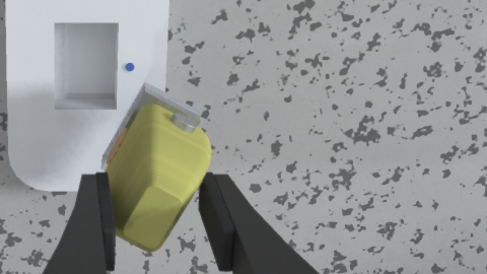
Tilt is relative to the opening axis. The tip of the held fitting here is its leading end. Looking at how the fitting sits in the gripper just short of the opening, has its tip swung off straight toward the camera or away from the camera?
Its tip has swung 6° away from the camera.
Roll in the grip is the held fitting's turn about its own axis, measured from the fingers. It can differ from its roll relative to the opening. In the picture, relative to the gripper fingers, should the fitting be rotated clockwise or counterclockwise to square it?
It should be rotated counterclockwise.
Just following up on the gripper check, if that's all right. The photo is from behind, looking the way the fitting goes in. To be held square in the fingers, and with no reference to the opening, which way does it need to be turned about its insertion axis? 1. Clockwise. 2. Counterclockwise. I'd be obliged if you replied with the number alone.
2
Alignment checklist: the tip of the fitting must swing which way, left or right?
left
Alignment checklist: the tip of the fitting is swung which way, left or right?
right
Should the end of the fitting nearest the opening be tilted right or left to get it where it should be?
left
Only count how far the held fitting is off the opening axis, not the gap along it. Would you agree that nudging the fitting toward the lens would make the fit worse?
No
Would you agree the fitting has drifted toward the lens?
No
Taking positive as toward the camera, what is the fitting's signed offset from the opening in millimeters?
-14.6 mm
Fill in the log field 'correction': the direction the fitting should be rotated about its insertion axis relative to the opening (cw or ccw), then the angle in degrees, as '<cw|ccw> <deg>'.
ccw 27
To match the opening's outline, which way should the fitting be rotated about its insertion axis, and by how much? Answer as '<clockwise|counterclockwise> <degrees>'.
counterclockwise 27
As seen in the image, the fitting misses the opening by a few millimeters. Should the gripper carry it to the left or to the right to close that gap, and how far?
To the left, 11.0 mm
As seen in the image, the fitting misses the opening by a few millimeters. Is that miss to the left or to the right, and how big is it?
To the right, 11.0 mm
